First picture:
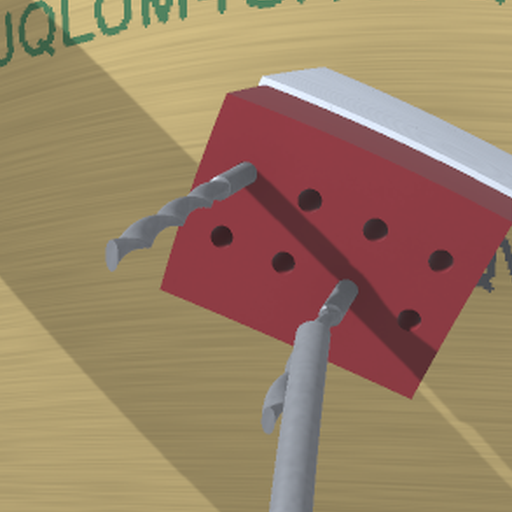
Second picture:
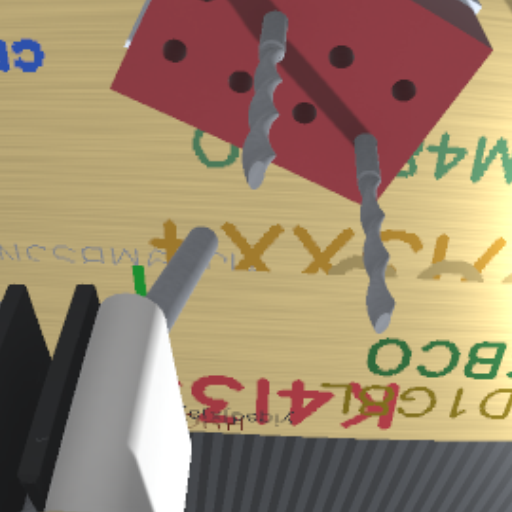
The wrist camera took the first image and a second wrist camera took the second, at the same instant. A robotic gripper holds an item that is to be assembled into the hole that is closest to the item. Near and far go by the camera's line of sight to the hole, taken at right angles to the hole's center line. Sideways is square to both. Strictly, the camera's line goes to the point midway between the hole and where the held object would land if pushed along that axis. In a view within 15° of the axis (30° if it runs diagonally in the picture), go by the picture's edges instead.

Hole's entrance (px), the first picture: (375, 230)
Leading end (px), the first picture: (313, 332)
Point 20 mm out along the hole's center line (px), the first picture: (349, 266)
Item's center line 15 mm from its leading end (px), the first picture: (300, 429)
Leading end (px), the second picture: (203, 240)
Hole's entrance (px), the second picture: (240, 81)
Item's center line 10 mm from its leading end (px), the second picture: (181, 275)
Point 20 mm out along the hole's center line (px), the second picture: (228, 142)
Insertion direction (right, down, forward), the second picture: [0.00, -0.67, 0.74]
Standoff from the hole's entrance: 4.33 cm
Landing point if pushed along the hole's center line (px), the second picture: (235, 80)
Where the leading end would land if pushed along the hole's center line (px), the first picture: (380, 231)

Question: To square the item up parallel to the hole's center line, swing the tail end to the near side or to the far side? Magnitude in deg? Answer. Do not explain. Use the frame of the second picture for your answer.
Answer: Far side, 14 deg

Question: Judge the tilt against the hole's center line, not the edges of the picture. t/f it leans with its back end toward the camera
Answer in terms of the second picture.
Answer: true

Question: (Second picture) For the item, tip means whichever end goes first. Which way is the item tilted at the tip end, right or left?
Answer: Right

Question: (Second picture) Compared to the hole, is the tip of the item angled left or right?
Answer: Right.
